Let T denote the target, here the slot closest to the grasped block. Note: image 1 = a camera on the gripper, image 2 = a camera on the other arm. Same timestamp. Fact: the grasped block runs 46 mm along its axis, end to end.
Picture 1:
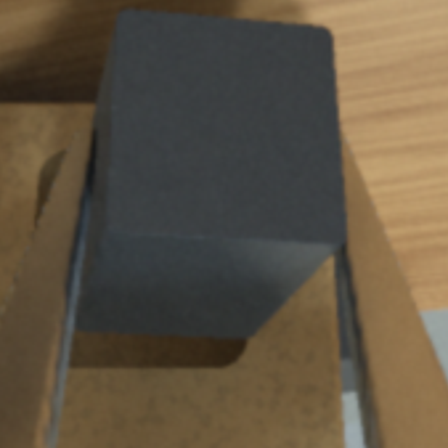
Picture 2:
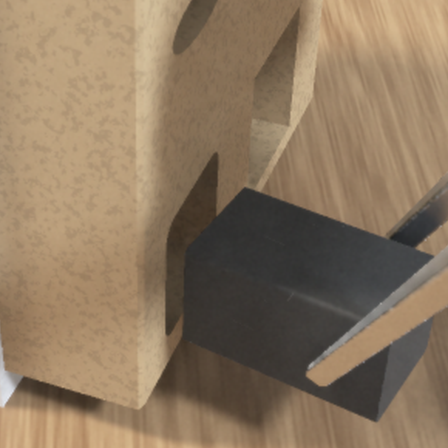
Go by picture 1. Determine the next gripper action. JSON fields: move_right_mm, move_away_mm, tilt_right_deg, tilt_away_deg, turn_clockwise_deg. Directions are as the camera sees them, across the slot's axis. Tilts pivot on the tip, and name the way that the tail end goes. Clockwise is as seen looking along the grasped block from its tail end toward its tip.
{"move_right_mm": -4.4, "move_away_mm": 0.9, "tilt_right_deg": -10, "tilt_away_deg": 2, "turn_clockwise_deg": 0}
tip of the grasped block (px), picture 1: (167, 240)
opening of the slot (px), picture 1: (139, 252)
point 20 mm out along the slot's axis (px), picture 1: (131, 210)
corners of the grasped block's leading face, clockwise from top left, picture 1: (83, 148), (252, 159), (257, 339), (71, 331)
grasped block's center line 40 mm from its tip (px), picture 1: (218, 140)
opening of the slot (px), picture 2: (192, 244)
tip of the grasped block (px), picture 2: (214, 263)
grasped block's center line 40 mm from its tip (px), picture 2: (384, 331)
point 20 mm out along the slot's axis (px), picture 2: (278, 266)
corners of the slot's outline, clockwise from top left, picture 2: (219, 143), (214, 256), (164, 344), (166, 230)
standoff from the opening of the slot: 6.7 mm
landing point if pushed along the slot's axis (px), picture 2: (185, 256)
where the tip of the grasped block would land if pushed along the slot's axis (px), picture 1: (168, 253)
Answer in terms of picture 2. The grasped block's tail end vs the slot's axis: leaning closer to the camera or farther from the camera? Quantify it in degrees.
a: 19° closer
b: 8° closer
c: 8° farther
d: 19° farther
b
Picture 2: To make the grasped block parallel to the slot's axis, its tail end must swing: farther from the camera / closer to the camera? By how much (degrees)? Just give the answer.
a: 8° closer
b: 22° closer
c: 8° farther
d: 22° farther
c
